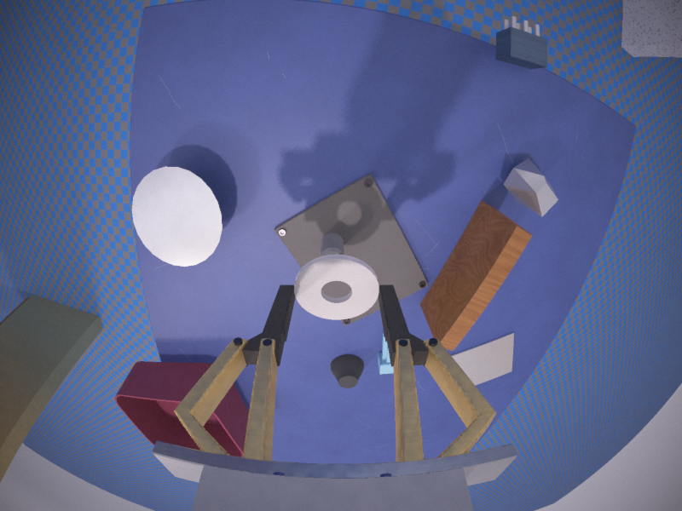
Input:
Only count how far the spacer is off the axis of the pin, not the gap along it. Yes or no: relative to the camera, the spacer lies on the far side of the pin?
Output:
No
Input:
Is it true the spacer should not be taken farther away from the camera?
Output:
No
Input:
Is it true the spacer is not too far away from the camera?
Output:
Yes
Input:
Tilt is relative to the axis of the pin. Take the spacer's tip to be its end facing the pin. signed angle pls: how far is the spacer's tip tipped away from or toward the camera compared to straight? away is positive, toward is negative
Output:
-12°
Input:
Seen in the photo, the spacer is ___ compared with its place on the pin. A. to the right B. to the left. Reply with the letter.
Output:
A
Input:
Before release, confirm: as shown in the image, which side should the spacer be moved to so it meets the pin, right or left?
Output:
Left
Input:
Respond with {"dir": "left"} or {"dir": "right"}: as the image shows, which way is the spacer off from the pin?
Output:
{"dir": "right"}
